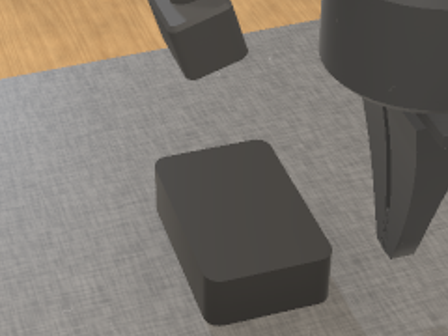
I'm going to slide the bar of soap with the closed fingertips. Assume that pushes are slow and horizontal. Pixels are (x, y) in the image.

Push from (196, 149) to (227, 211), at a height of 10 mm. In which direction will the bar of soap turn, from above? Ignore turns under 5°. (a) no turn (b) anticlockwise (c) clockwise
a
